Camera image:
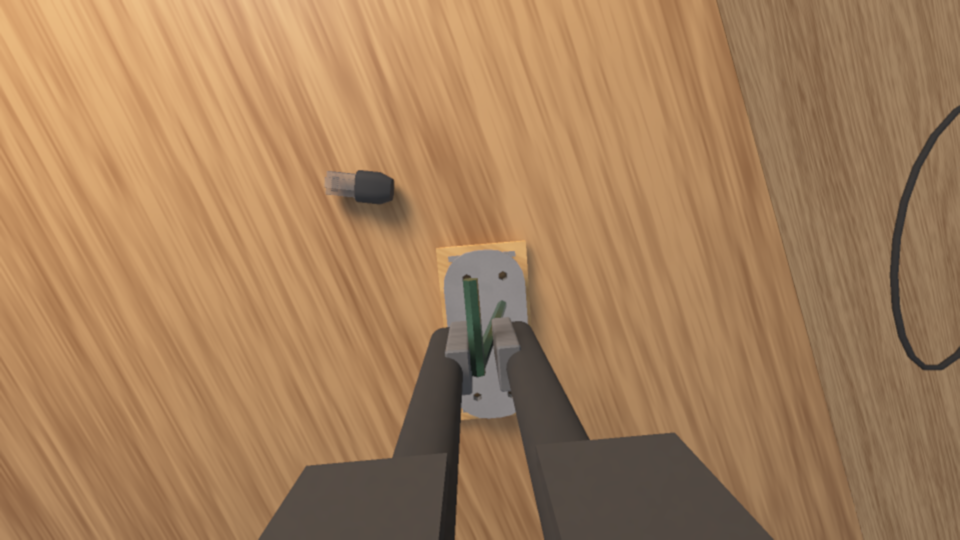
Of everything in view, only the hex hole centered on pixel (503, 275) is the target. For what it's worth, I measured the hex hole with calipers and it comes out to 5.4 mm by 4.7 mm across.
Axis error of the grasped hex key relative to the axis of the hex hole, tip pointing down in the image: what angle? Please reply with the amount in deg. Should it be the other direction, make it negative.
-1
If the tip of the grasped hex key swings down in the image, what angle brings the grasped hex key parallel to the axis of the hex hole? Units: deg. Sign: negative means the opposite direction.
+1
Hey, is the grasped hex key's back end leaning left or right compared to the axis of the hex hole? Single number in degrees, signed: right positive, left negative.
-10
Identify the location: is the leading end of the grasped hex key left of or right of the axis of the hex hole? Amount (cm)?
0.20 cm left
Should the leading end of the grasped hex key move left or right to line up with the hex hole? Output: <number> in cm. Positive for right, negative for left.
+0.20
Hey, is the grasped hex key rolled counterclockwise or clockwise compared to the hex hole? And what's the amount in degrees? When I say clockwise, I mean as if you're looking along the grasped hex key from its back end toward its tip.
Unclear from this view: probably between 12 degrees clockwise and 15 degrees counterclockwise. A closer look or another angle would help.
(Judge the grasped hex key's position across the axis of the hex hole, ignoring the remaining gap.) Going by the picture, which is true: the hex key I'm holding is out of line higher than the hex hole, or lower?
lower
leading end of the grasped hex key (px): [502, 304]
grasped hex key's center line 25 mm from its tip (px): [496, 319]
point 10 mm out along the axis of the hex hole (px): [504, 279]
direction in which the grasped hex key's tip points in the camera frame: [0.15, -0.16, 0.98]
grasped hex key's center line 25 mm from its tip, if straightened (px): [507, 318]
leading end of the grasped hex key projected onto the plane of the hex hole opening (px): [499, 295]
